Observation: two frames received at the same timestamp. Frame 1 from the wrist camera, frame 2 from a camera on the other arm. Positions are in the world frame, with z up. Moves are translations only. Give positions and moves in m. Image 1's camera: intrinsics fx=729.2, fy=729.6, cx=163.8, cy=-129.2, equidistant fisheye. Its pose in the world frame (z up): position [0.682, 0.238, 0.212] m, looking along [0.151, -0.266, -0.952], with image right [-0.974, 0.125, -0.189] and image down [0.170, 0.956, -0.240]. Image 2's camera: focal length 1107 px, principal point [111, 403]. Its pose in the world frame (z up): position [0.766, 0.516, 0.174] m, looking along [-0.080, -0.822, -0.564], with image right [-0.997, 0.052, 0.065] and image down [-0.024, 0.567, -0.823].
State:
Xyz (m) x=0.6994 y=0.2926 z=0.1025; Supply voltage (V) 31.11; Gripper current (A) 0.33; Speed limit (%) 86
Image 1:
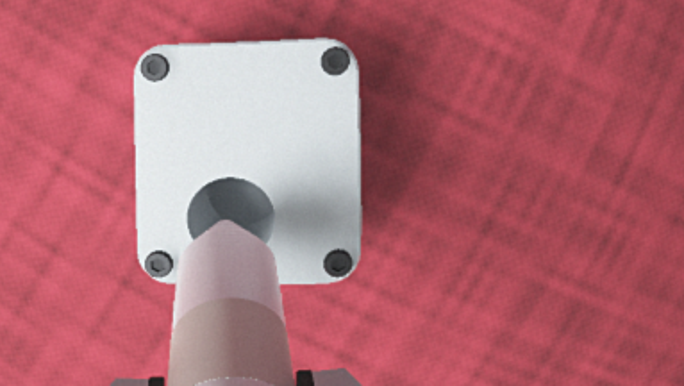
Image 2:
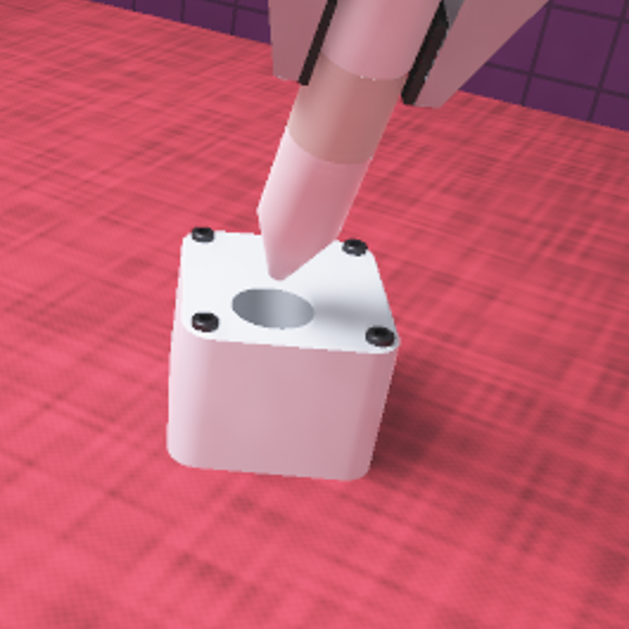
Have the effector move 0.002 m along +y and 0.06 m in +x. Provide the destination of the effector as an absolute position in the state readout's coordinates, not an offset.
x=0.7594 y=0.2946 z=0.1025
